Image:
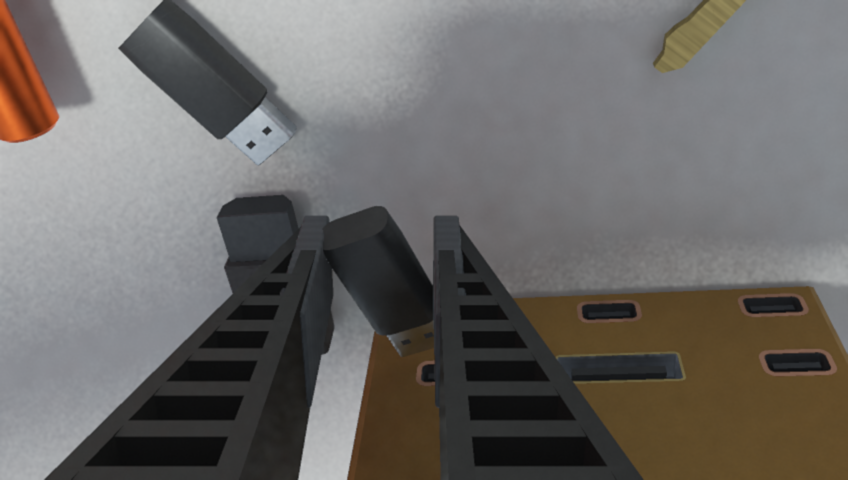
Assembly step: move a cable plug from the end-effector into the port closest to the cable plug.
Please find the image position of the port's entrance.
[449, 372]
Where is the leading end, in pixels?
[425, 342]
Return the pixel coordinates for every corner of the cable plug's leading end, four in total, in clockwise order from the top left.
[399, 341], [449, 326], [451, 343], [400, 358]
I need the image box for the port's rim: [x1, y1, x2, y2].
[420, 362, 477, 382]
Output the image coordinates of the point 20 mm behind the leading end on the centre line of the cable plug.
[385, 280]
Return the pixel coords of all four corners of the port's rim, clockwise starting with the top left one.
[422, 364], [477, 362], [477, 381], [420, 382]
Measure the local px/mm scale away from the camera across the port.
3.3
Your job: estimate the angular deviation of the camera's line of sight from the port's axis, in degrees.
46
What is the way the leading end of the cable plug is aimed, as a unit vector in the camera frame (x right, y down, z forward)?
[0.38, 0.68, 0.63]
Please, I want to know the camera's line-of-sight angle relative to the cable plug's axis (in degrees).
45
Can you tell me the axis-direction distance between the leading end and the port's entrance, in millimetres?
7
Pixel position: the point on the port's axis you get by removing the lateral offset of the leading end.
[445, 346]
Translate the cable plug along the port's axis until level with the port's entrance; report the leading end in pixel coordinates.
[428, 368]
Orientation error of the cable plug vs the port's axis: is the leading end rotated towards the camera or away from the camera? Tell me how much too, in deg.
7 degrees away
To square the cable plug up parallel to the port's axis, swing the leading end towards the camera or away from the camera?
Towards
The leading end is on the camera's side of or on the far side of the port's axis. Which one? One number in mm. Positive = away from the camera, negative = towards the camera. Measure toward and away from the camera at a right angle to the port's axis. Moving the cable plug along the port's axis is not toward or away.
+2
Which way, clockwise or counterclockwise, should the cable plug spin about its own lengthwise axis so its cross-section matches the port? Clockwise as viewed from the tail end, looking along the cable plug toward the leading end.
Clockwise
